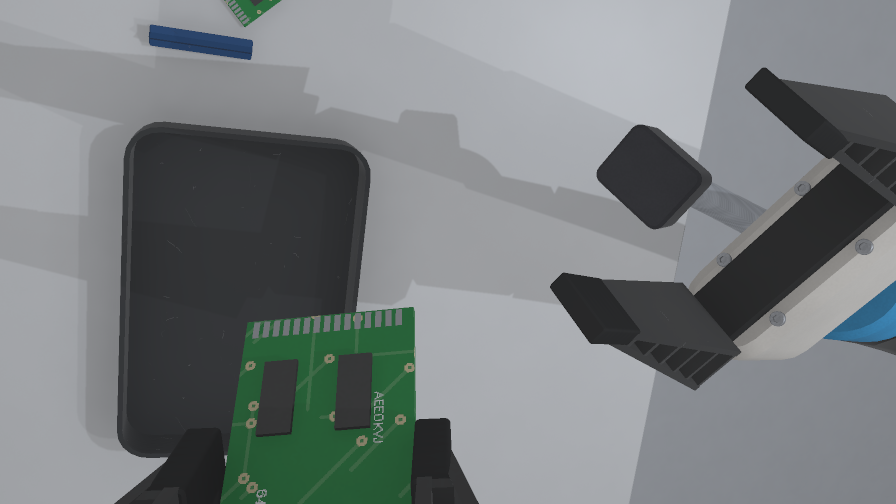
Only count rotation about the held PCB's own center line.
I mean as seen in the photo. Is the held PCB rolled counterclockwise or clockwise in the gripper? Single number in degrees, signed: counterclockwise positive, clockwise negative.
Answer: 4.8
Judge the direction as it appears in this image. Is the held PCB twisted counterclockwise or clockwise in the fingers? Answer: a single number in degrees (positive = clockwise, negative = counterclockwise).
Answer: -4.8
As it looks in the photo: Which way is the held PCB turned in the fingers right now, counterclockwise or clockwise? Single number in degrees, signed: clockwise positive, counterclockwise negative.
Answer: -4.8
